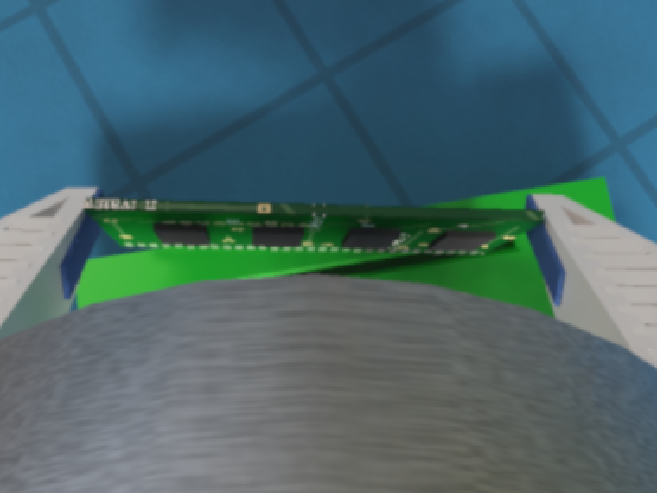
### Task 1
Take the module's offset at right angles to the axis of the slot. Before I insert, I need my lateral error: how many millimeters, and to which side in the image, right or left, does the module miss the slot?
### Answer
7.0 mm, left

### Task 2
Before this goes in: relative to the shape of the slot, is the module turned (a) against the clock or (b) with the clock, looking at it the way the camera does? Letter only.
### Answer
b

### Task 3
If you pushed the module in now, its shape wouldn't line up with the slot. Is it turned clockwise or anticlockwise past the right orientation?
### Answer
It's turned clockwise past it.

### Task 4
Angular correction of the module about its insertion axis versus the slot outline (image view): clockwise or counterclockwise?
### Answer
counterclockwise

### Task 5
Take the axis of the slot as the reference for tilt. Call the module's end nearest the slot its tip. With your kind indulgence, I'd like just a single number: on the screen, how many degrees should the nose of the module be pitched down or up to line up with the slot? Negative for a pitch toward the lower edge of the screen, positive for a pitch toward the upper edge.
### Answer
+3°

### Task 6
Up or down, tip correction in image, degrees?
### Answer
Up 3°

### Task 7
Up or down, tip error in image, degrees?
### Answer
Down 3°

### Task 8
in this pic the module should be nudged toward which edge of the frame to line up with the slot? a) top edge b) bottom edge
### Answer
b

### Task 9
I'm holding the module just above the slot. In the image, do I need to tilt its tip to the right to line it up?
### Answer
Yes
